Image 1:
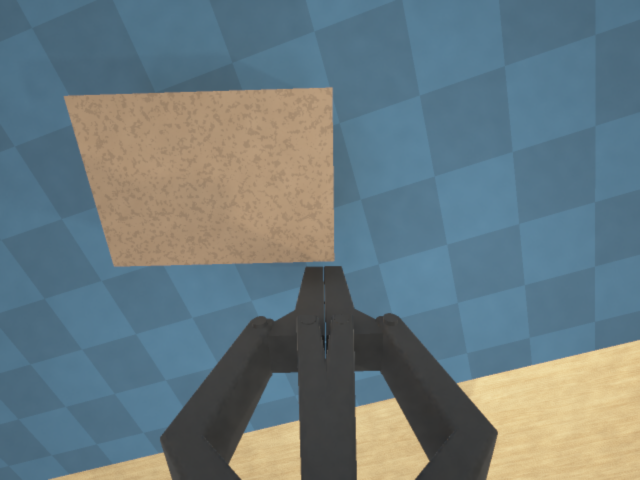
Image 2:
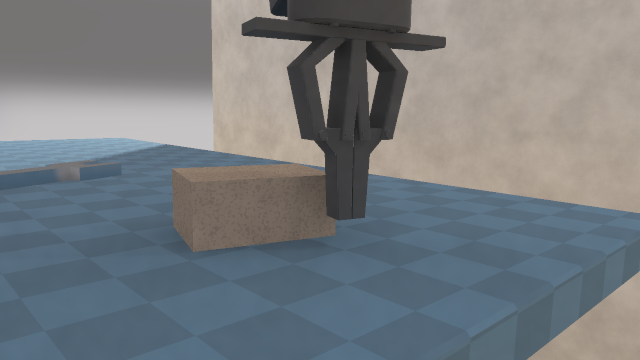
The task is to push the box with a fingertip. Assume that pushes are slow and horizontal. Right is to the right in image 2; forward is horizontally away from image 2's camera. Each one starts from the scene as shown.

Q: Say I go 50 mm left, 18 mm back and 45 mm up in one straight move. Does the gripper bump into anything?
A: No

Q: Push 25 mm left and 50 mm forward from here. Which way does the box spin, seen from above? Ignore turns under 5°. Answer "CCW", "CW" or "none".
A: CCW

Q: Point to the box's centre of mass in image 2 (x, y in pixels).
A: (252, 201)

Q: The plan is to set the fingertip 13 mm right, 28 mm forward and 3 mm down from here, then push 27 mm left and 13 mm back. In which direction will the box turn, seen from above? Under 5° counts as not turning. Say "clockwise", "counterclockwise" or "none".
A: clockwise

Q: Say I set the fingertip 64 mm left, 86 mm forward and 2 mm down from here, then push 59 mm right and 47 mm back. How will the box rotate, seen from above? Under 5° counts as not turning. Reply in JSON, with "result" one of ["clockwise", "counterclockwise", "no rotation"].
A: {"result": "clockwise"}

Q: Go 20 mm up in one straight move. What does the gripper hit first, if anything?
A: Nothing

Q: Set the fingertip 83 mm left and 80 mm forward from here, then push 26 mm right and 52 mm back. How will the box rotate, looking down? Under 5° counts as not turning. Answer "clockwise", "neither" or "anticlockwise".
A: neither

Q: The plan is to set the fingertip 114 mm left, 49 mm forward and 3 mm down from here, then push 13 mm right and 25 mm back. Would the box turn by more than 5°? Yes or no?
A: Yes

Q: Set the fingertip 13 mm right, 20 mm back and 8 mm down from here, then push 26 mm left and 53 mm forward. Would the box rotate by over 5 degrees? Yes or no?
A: Yes
